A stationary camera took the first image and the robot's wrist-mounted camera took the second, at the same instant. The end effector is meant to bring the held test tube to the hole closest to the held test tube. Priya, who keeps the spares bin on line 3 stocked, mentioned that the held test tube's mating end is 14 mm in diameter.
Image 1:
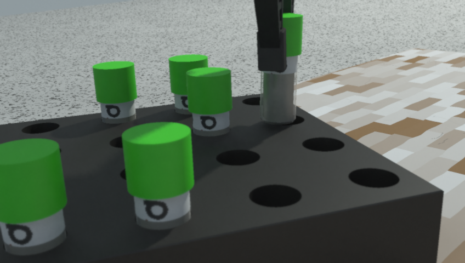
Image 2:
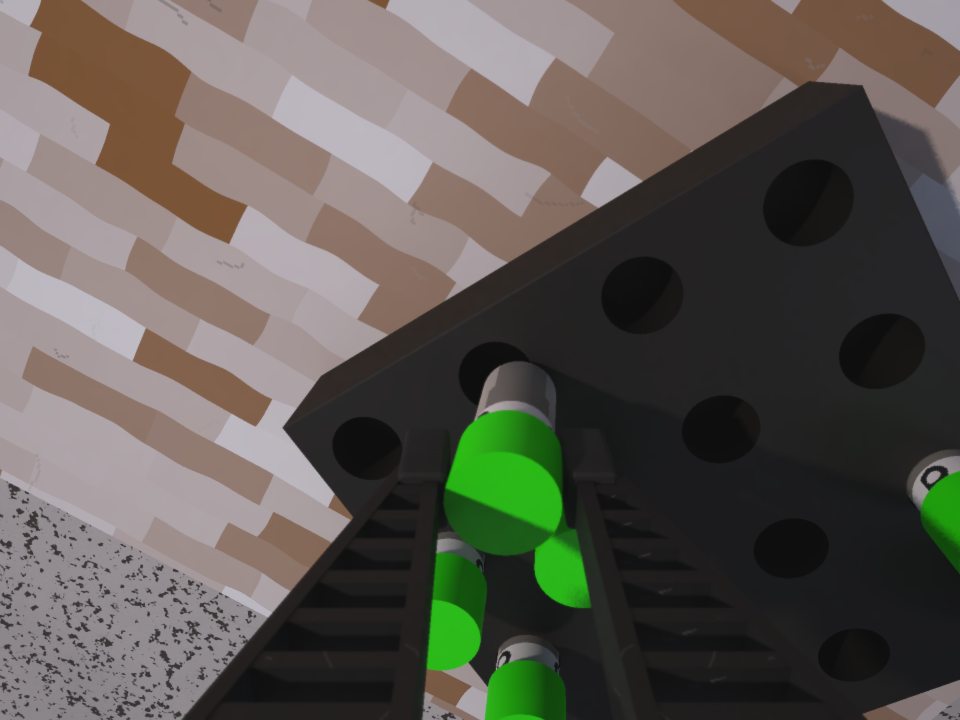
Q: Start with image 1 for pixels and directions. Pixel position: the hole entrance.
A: [286, 119]
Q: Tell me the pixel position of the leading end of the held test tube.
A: [277, 119]
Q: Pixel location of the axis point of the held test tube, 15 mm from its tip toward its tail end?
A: [278, 82]
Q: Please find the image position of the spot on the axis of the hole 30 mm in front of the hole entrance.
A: [286, 45]
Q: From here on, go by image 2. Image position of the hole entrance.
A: [496, 377]
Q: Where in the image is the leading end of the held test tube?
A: [519, 393]
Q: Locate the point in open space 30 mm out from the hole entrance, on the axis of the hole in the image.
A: [481, 452]
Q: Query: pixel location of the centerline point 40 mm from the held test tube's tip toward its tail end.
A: [502, 502]
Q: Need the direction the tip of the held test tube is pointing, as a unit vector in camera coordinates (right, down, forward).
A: [0.11, -0.34, 0.93]
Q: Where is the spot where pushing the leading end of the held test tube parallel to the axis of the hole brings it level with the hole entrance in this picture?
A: [519, 390]
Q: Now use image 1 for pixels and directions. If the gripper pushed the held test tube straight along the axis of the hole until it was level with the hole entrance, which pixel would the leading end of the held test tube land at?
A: [277, 122]
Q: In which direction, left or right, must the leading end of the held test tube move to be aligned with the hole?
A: right
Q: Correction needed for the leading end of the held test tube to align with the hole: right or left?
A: right
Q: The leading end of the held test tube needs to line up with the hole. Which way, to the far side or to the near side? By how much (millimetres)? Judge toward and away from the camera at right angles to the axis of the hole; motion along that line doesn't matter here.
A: far side, 4.1 mm
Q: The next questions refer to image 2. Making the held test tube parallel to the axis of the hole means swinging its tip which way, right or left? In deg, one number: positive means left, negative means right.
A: 1
